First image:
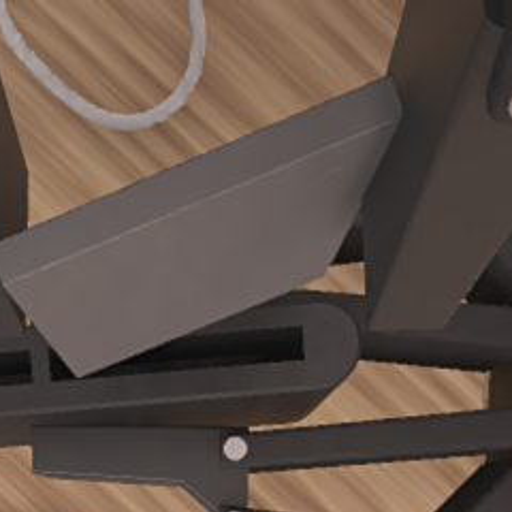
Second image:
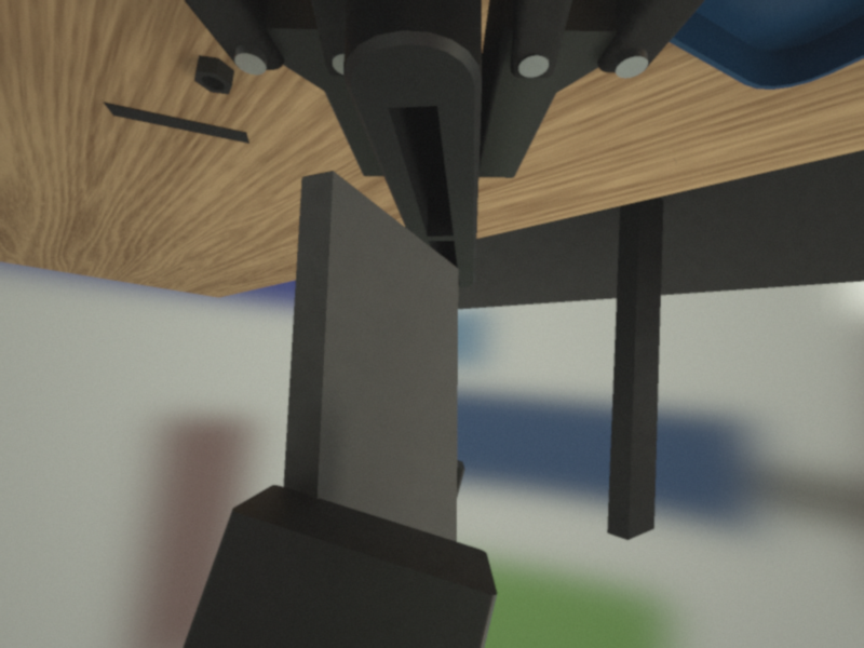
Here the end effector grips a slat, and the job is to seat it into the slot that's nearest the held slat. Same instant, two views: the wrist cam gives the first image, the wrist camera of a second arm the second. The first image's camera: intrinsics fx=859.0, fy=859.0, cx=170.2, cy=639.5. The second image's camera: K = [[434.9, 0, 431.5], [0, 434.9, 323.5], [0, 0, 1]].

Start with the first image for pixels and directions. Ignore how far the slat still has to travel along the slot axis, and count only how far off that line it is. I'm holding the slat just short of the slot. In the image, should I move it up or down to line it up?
down

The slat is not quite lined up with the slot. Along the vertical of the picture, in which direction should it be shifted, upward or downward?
Downward

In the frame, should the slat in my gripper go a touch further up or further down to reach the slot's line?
down

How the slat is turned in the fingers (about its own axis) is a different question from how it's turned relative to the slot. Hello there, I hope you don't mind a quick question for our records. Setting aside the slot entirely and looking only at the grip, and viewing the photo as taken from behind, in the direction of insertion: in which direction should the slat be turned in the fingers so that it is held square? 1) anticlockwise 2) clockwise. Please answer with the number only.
2

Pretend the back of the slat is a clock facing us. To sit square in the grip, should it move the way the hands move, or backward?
It should move the way the hands move, 20.5°.

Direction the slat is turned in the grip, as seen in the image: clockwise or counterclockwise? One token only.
counterclockwise

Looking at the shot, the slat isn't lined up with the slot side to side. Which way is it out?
Right

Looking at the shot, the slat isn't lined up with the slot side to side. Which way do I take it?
Left

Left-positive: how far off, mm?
-3.5 mm

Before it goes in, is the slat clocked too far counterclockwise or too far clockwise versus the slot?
counterclockwise

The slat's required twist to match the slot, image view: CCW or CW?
CW
